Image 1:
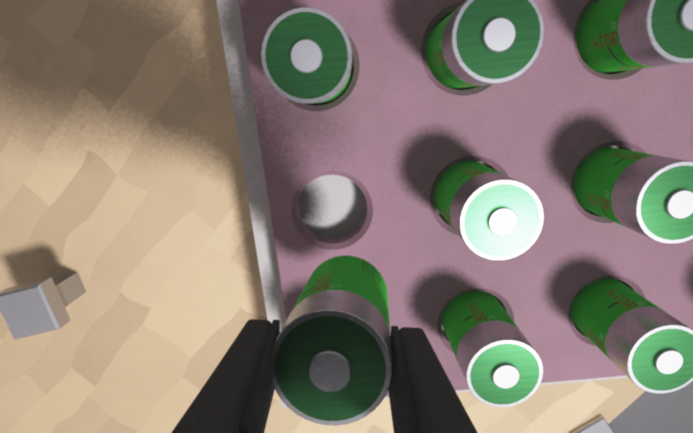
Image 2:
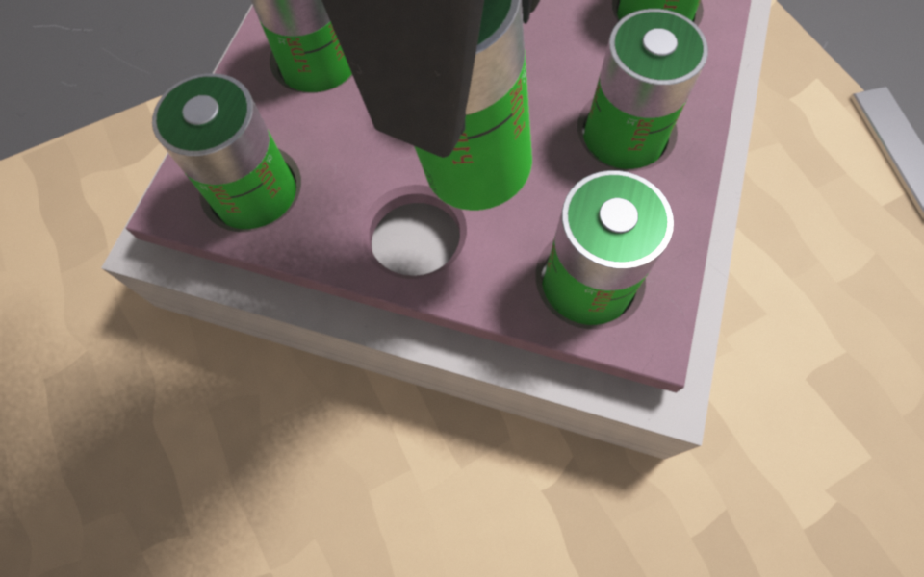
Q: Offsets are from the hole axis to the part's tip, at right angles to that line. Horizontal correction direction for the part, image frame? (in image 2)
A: left
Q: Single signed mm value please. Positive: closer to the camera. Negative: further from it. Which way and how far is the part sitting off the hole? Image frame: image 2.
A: 4
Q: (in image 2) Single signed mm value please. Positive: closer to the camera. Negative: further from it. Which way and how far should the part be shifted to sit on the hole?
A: -4
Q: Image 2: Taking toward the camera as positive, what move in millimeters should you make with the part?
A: -4 mm
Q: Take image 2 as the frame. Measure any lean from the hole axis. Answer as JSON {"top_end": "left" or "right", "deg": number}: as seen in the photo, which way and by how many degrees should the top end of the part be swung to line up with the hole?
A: {"top_end": "right", "deg": 7}
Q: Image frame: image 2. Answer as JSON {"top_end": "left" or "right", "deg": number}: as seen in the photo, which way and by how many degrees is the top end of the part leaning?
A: {"top_end": "left", "deg": 7}
